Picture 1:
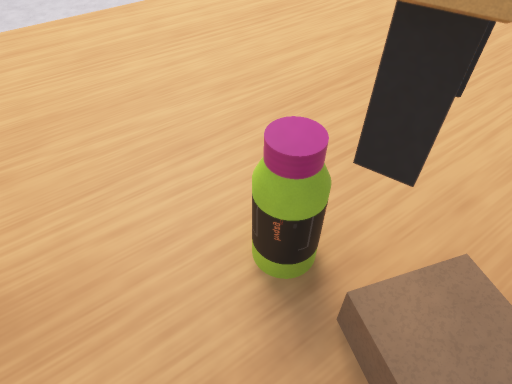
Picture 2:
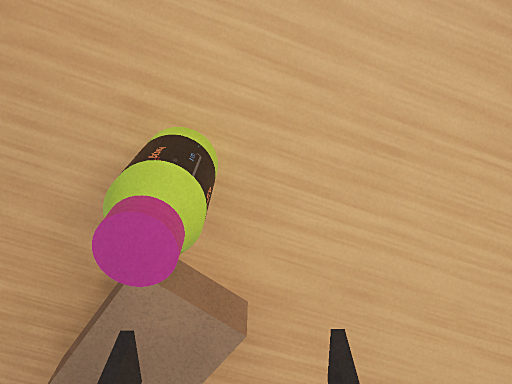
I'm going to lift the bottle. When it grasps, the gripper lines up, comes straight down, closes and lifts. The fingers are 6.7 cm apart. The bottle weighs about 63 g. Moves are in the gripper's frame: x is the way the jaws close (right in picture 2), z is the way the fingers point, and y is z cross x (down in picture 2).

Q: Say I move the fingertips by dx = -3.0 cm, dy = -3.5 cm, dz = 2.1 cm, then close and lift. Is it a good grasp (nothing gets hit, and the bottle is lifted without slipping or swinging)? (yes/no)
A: yes

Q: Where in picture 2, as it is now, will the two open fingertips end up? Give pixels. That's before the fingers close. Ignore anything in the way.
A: [61, 239] and [243, 237]

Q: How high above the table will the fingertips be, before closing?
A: 7.0 cm

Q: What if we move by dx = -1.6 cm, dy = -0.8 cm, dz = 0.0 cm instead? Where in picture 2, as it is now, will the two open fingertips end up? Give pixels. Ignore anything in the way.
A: [89, 335] and [283, 334]
